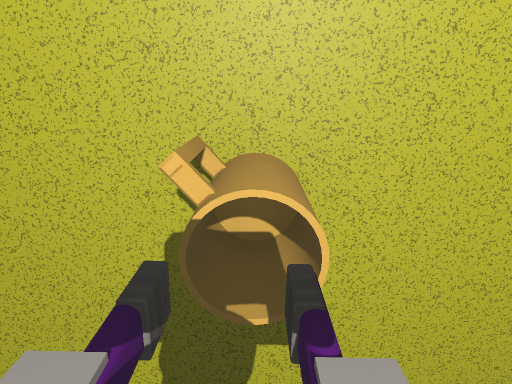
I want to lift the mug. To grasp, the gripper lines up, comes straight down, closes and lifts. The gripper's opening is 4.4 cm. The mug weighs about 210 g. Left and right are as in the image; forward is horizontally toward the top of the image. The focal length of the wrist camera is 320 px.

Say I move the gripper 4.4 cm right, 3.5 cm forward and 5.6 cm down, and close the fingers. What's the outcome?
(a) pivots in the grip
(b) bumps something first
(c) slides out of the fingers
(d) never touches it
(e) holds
b

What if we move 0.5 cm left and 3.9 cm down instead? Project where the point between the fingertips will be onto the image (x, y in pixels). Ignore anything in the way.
(225, 242)

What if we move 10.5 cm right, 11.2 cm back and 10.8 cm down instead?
(374, 332)

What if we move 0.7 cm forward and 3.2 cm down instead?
(233, 235)

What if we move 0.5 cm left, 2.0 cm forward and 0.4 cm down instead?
(212, 234)

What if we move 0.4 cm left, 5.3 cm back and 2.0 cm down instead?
(225, 360)

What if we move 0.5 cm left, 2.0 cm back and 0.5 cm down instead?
(217, 324)

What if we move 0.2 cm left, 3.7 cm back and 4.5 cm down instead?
(233, 298)
